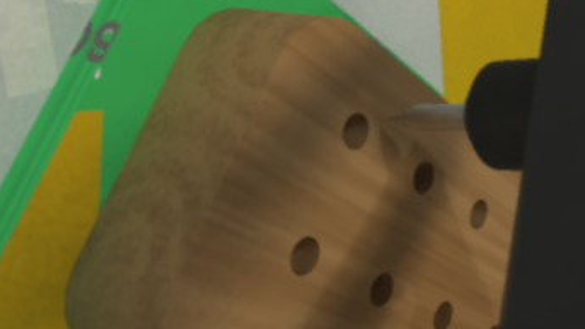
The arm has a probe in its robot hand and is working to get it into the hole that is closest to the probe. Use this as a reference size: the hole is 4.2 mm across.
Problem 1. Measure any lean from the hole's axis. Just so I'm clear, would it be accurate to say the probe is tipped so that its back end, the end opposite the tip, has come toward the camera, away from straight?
Yes

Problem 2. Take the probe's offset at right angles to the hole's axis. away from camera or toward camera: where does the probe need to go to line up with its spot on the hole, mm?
toward camera, 3 mm

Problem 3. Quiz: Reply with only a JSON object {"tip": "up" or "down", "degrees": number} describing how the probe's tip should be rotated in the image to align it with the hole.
{"tip": "up", "degrees": 8}

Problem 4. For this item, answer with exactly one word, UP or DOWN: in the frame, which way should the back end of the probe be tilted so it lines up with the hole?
DOWN

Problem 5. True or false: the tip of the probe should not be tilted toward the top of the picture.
False

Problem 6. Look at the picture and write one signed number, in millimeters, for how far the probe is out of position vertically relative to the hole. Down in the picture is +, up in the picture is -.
-2 mm
